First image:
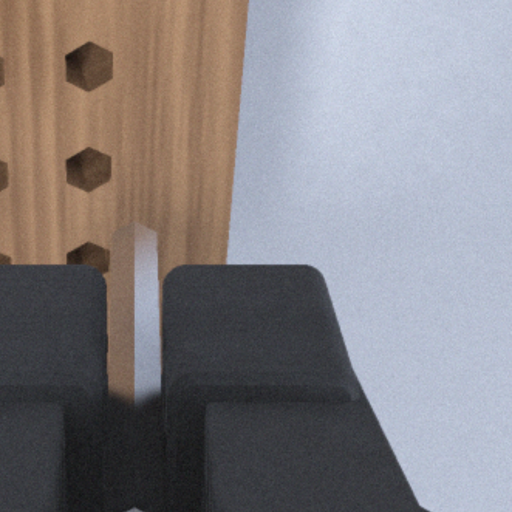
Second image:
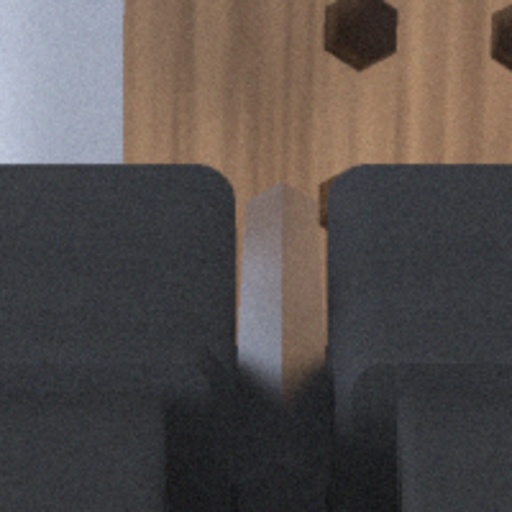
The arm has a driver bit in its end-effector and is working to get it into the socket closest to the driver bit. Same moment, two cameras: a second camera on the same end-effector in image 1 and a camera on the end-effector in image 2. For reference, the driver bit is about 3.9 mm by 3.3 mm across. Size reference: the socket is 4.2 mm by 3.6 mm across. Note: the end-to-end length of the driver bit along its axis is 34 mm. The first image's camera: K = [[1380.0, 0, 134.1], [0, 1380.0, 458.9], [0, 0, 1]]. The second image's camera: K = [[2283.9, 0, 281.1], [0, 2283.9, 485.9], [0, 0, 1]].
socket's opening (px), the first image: x=88, y=170
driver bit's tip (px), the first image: x=134, y=242
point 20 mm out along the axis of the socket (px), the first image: x=129, y=316
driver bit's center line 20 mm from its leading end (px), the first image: x=134, y=389
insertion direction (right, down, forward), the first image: [-0.17, -0.66, 0.73]
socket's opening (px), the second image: x=354, y=206
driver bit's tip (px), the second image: x=281, y=220
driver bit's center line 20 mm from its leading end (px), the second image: x=281, y=364
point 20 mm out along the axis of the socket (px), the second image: x=289, y=289
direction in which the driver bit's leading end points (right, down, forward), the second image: [0.00, -0.39, 0.92]
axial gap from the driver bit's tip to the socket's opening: 9.5 mm
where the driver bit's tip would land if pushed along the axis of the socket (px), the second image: x=312, y=186
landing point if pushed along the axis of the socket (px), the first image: x=114, y=178

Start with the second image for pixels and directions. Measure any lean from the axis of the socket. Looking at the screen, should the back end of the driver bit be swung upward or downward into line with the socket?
upward

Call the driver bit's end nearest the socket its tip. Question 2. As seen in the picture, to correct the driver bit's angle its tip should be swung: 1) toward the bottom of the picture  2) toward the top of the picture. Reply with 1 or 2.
1

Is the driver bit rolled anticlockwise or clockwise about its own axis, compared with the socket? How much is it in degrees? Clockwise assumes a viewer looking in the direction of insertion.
1° anticlockwise

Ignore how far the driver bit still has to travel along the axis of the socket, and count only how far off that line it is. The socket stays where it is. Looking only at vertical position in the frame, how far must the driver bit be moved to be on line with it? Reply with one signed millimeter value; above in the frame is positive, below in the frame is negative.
-1.0 mm

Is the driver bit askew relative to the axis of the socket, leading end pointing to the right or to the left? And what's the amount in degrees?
10° left

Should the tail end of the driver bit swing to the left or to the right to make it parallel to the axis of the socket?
left
